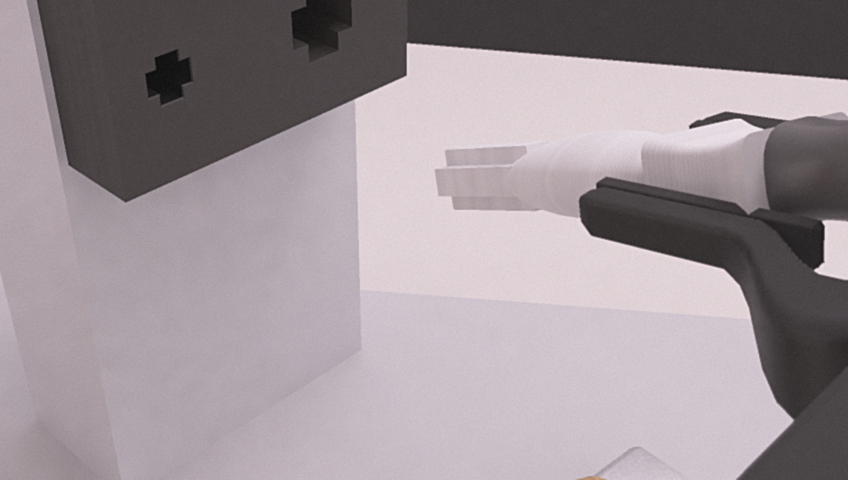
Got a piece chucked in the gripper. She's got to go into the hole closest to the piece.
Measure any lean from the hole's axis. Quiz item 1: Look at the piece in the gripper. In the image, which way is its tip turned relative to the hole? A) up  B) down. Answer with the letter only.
B

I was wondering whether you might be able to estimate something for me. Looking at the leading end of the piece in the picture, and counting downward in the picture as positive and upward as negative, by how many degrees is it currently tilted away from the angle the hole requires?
+15°

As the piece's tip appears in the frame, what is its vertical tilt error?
Tip tilted down

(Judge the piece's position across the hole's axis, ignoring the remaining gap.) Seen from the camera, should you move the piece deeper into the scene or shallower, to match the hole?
Deeper

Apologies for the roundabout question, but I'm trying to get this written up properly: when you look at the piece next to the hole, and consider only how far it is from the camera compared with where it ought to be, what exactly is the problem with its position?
It's too close to the camera

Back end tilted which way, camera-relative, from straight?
Toward the camera.

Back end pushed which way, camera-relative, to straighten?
Away from the camera.

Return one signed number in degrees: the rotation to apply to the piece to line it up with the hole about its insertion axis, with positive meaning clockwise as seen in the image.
-10

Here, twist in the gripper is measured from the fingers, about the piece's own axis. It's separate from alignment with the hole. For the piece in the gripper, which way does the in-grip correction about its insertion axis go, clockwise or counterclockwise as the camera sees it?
counterclockwise

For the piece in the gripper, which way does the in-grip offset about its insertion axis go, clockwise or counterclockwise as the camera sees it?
clockwise

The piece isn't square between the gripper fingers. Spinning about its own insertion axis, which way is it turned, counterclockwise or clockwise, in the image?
clockwise

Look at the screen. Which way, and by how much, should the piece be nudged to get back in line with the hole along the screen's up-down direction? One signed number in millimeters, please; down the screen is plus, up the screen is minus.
+6.9 mm

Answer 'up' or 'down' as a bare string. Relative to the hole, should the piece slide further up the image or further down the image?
down

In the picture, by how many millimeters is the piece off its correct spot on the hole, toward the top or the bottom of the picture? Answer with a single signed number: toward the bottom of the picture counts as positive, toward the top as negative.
-6.9 mm
